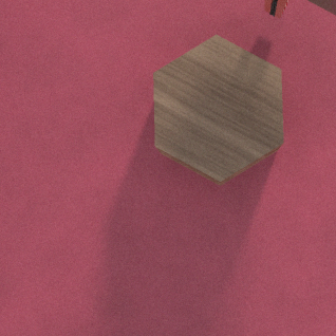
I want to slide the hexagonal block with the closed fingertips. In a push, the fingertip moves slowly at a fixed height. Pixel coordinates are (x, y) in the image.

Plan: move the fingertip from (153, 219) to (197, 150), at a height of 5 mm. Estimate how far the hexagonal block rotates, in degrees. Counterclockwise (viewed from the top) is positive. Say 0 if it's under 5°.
0
